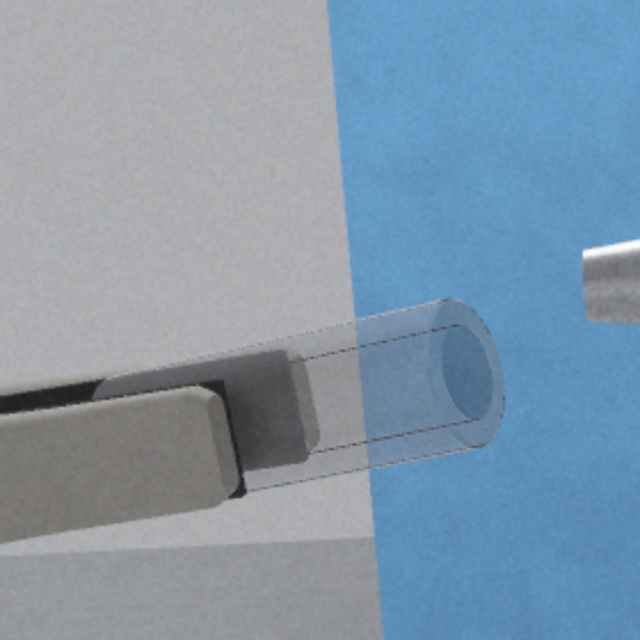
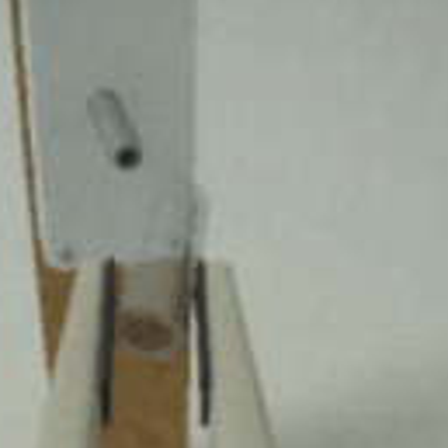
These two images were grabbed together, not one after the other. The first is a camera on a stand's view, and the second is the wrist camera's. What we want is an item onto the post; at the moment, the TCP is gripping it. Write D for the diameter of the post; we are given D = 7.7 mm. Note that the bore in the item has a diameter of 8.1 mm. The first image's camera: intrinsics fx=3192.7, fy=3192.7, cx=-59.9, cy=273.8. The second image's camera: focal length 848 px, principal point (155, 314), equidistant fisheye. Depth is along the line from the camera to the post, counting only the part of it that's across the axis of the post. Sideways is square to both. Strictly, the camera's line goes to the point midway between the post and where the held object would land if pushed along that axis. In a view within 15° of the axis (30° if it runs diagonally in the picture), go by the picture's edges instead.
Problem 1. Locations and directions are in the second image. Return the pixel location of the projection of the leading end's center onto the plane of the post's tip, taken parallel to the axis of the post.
(166, 178)

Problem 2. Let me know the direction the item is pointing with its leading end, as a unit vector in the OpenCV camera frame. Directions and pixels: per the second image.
[0.16, -0.72, 0.67]

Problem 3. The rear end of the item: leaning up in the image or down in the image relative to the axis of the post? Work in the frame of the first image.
Down

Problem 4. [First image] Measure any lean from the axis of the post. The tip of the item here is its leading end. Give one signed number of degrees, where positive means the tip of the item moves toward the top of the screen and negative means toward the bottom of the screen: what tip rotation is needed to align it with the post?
-8

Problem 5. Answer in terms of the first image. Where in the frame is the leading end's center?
(467, 372)

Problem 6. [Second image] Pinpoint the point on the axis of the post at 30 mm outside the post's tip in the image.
(160, 233)

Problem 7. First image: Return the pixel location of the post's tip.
(586, 285)

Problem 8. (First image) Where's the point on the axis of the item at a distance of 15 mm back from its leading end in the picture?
(314, 405)

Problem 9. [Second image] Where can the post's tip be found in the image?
(127, 158)

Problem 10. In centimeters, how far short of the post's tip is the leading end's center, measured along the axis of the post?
0.96 cm

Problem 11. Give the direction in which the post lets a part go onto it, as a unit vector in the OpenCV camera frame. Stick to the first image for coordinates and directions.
[0.96, -0.07, -0.26]

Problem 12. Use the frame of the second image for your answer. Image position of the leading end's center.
(177, 201)

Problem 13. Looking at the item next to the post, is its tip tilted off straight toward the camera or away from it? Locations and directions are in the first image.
Its tip is tilted off toward the camera.

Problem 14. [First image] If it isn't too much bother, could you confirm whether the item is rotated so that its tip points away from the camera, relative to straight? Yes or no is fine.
No

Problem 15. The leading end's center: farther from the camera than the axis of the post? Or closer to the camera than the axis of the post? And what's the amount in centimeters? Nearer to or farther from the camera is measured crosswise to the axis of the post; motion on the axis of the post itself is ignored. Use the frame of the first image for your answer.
0.70 cm closer

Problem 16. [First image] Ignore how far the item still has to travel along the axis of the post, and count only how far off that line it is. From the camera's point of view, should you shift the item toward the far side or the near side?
The far side

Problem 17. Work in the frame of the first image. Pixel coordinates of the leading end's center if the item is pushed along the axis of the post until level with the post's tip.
(586, 364)

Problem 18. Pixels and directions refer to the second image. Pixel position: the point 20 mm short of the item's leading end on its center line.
(161, 273)
